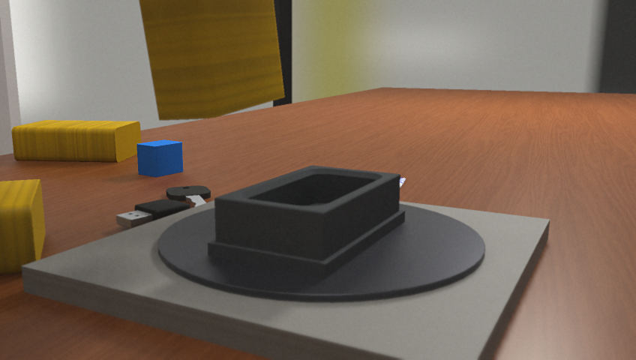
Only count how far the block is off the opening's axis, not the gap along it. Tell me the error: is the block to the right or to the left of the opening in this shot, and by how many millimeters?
To the left, 34.4 millimeters
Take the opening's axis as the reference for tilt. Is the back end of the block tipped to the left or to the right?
left
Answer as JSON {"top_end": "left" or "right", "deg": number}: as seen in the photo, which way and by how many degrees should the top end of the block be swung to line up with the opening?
{"top_end": "right", "deg": 6}
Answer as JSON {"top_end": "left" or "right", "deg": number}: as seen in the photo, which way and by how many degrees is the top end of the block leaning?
{"top_end": "left", "deg": 6}
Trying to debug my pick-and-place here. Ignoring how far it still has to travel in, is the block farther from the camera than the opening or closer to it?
Farther
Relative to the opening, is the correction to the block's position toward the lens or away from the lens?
Toward the lens
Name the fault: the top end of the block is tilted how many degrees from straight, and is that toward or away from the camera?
2 degrees toward the camera
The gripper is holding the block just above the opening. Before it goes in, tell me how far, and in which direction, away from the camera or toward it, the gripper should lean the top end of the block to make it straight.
2 degrees, away from the camera
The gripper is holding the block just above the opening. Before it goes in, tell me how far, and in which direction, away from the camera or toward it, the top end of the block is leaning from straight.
2 degrees, toward the camera
